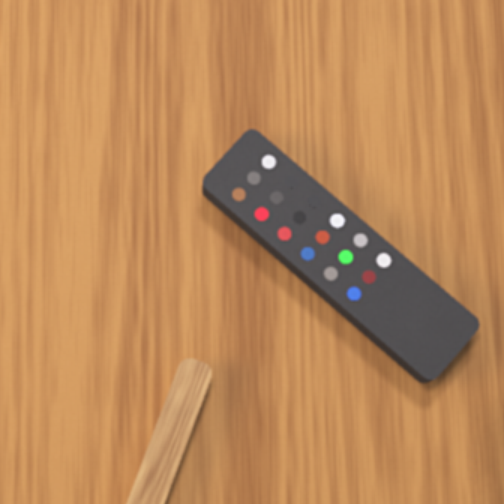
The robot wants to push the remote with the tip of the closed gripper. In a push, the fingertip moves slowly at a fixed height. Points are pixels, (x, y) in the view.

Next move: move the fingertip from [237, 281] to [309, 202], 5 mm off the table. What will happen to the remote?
It slides, and turns clockwise by about 30° (seen from above).
